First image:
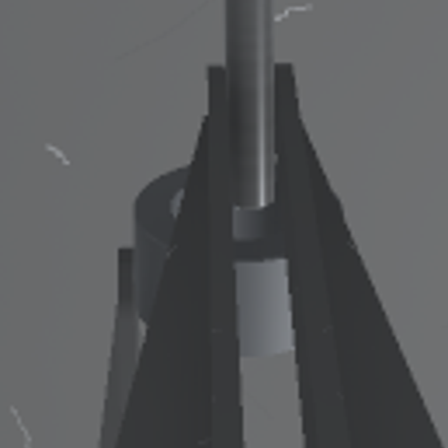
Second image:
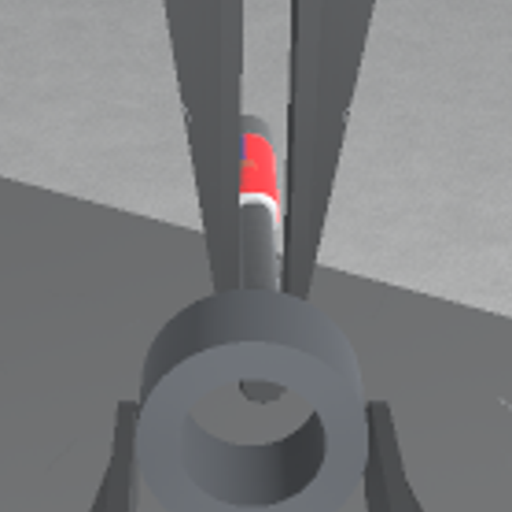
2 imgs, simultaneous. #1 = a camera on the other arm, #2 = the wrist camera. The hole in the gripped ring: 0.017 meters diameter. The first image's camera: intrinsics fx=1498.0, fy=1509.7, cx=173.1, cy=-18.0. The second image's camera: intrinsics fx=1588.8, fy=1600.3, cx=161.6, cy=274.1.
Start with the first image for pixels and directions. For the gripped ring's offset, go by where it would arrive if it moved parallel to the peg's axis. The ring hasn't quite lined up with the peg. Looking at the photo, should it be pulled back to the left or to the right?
It should be pulled back to the right.
